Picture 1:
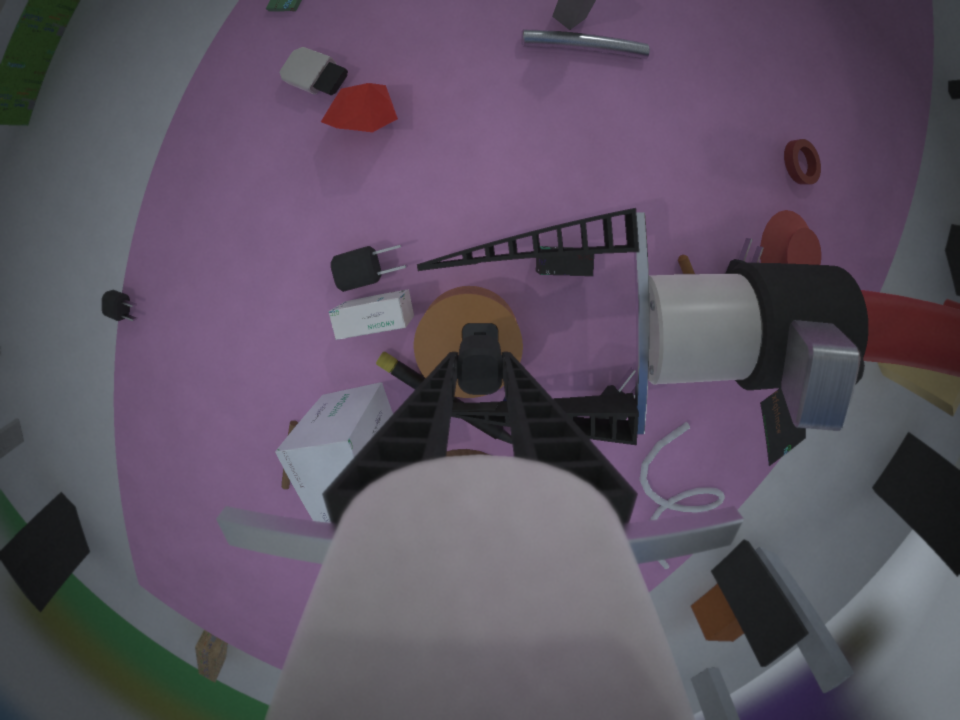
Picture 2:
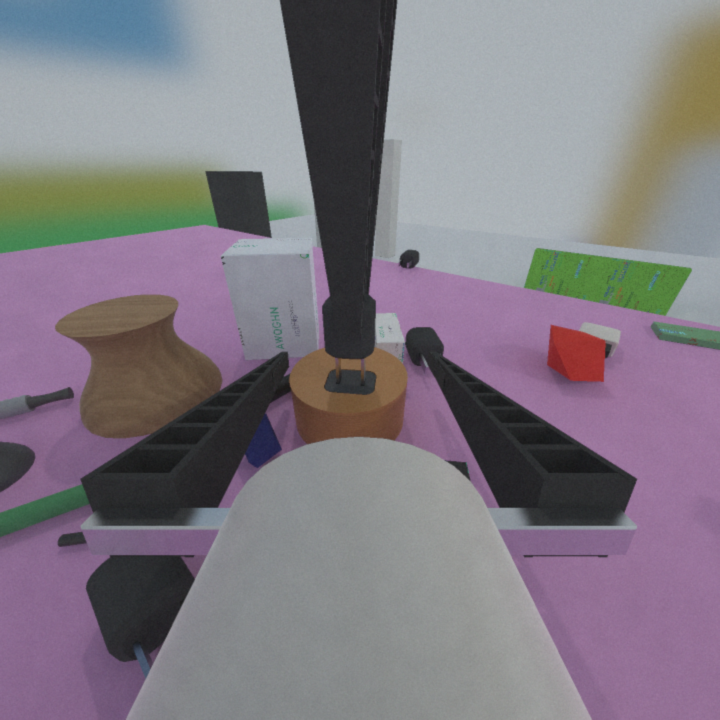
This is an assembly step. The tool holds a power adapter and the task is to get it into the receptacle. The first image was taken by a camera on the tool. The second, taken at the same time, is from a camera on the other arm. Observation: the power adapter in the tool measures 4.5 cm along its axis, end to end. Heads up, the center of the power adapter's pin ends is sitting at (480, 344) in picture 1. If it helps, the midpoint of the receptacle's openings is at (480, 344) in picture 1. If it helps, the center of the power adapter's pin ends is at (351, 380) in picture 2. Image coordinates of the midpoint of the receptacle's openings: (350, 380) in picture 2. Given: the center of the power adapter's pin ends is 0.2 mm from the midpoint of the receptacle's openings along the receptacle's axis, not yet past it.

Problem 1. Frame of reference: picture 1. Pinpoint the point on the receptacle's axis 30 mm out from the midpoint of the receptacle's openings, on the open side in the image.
(480, 362)
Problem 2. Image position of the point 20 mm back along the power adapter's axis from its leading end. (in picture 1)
(480, 356)
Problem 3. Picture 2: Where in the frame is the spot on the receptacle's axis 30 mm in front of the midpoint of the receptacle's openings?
(349, 329)
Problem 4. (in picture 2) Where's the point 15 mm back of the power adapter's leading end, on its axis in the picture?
(350, 356)
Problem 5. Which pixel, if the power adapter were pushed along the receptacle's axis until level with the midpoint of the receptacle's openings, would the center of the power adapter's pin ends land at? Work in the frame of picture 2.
(351, 380)
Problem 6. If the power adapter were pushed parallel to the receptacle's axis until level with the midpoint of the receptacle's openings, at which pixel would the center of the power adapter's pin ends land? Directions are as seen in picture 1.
(480, 344)
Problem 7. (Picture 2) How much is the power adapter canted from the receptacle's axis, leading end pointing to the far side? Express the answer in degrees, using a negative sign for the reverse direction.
0.0
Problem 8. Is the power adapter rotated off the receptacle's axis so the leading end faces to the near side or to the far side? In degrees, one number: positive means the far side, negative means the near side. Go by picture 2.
0.0
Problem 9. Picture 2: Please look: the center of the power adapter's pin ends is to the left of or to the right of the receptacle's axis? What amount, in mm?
Right, 0.1 mm
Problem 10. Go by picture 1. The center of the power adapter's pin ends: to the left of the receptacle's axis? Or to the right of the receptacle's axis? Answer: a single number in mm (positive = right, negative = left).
0.0
